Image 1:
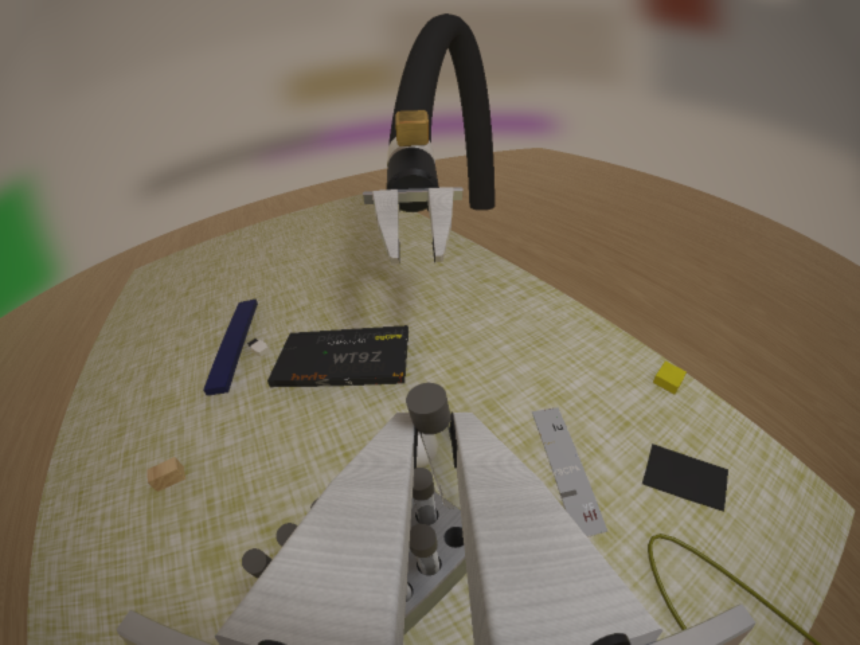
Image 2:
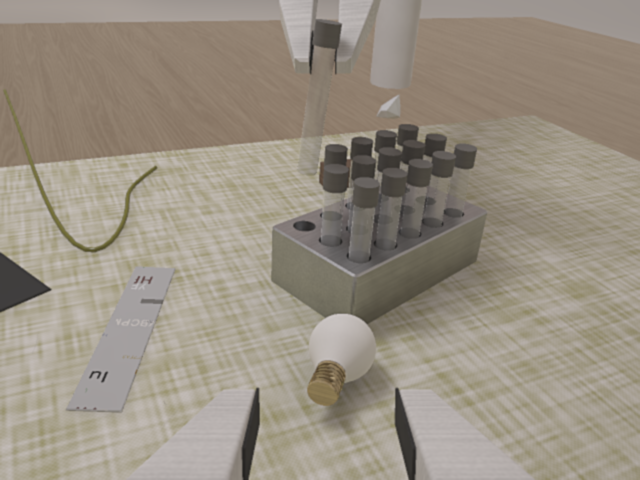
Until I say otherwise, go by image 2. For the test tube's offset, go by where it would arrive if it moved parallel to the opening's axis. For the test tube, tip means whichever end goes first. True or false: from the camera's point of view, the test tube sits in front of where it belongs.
True

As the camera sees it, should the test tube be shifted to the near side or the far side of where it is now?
the far side

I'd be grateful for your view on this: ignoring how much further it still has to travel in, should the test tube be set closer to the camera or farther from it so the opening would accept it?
farther

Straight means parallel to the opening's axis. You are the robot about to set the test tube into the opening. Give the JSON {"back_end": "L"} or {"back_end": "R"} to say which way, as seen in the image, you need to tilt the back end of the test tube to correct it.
{"back_end": "L"}

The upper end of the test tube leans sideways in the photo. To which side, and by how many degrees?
Right, 5°

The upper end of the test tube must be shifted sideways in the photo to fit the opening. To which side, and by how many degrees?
Left, 5°

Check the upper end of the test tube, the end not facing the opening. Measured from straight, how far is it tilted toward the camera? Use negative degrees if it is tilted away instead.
-2°
